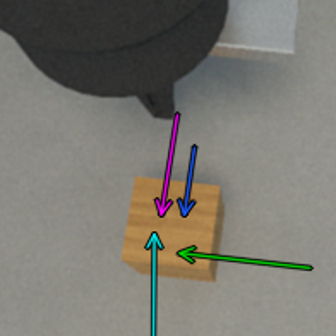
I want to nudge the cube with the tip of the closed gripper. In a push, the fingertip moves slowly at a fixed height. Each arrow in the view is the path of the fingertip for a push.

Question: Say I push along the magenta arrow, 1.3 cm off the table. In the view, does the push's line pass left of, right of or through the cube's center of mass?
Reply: Left of it

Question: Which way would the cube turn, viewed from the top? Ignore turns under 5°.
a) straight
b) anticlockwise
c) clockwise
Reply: b
